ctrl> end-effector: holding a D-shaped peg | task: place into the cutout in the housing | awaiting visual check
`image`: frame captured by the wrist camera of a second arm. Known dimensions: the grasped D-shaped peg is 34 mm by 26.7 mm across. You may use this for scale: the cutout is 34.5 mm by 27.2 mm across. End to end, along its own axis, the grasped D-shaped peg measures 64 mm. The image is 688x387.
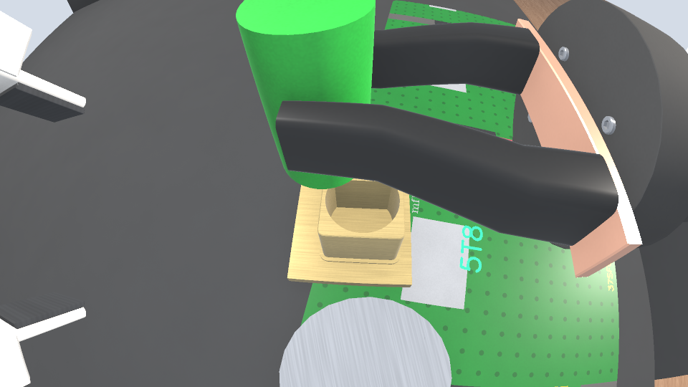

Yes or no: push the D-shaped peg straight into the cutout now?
No. Tilt the D-shaped peg's rear end 3° to the far side, pivoting on its tip. Shift the D-shaped peg 1.5 cm right and 0.6 cm to the near side. Then slide it straight in.
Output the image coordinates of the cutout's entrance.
(362, 198)
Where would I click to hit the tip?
(324, 151)
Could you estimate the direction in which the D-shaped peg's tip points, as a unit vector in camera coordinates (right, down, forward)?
[0.03, 0.47, 0.88]
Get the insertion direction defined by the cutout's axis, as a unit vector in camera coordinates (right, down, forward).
[0.03, 0.52, 0.86]
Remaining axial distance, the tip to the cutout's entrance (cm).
2.8 cm
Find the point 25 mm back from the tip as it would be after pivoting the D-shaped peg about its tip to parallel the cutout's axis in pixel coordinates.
(318, 104)
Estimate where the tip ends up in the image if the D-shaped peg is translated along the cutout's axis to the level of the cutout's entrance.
(328, 189)
